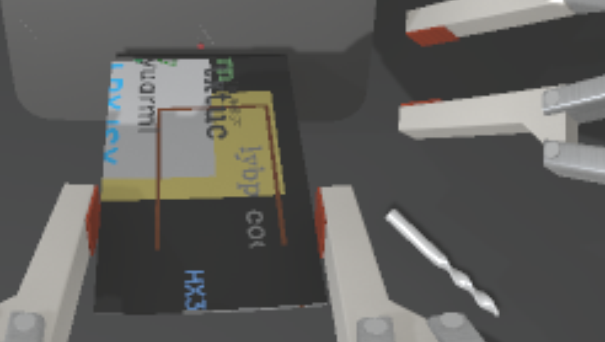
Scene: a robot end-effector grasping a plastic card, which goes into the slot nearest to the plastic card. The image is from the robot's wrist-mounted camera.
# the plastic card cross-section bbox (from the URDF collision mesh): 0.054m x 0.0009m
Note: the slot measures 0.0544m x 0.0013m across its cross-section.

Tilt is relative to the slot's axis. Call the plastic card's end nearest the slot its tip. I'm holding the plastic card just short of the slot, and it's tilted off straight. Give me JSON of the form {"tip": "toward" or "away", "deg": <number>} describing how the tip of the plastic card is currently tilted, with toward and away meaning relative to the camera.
{"tip": "toward", "deg": 11}
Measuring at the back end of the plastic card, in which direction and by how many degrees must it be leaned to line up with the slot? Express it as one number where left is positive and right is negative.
+4°
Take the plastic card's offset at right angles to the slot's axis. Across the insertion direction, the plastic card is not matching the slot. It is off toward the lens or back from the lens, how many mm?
Toward the lens, 4 mm.
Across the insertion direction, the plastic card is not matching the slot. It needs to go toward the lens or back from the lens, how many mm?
Back from the lens, 4 mm.
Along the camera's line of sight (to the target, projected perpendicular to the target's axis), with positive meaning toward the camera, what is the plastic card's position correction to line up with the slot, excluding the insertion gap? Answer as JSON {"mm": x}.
{"mm": -4}
